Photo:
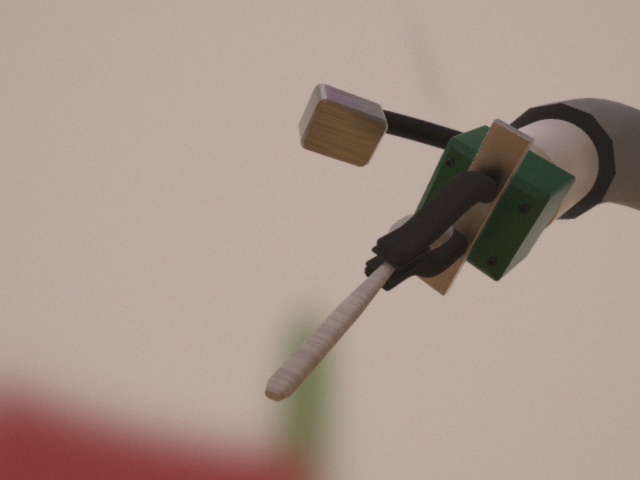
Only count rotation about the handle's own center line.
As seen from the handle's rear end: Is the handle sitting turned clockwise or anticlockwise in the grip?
Clockwise
